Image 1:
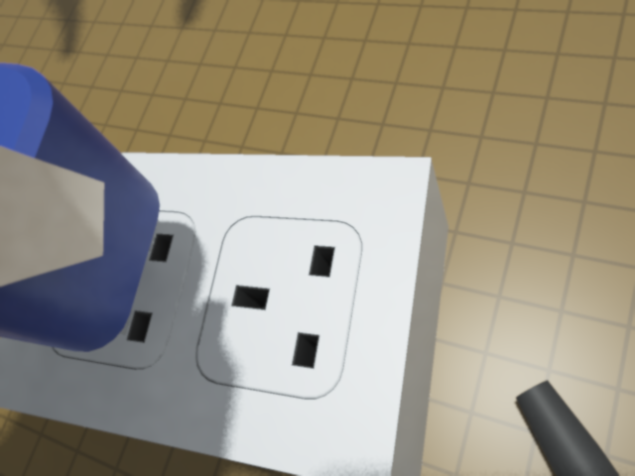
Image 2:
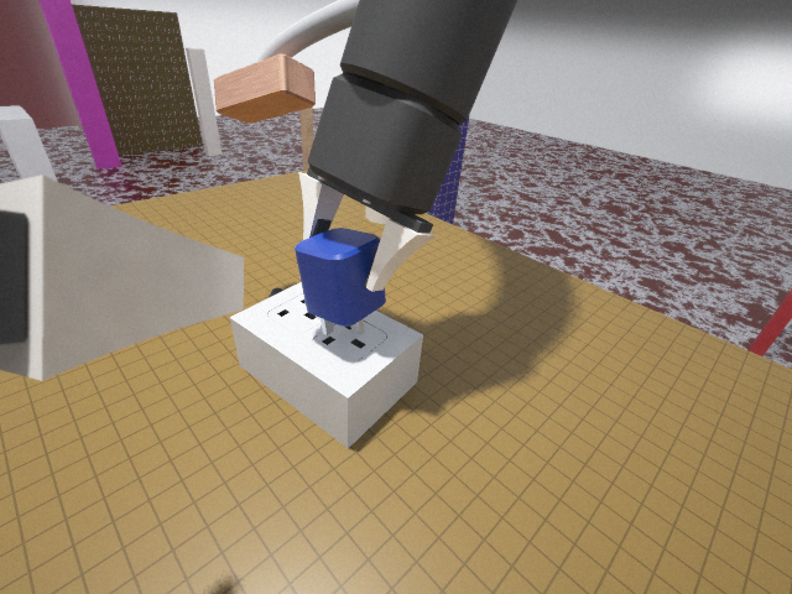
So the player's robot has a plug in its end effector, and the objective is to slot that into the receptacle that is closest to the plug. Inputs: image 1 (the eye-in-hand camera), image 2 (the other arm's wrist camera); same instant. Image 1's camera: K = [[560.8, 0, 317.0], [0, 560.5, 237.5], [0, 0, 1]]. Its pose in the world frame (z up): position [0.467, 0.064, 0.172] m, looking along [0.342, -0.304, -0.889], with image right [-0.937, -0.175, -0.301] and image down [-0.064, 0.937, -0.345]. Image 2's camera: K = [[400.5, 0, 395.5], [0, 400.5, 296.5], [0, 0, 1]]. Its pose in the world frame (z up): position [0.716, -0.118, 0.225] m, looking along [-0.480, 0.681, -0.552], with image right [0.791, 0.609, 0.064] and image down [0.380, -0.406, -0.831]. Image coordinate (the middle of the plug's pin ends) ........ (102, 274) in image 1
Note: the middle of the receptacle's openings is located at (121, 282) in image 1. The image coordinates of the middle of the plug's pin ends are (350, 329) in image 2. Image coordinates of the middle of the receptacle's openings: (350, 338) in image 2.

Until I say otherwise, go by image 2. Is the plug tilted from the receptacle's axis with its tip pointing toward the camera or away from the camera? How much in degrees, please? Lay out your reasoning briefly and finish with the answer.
If it were straight, the plug would be seen about 52° from end-on
It's seen about 58° from end-on
Its rear end leans 58 - 52 = 6° away from the camera, so its tip points toward the camera
=> toward, 6 degrees

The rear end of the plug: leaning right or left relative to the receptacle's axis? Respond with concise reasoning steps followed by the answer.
Tip at (350, 329)
50 mm back along its center line: (340, 261)
If it were straight, that would be at (350, 264)
The difference has a component of 9.7 px left
At about 1.64 px/mm, that's 9.7 / 1.64 = 5.9 mm
Its rear end leans asin(5.9 / 50) = 7° that way, so its tip points right
=> left
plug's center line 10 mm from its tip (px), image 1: (82, 263)
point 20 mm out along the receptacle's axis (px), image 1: (71, 260)
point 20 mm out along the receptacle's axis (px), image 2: (350, 315)
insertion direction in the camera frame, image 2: [-0.06, 0.83, 0.55]
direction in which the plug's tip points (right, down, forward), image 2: [0.06, 0.88, 0.47]
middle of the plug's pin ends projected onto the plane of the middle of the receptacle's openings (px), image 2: (350, 338)
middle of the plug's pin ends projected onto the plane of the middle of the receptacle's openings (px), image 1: (121, 283)
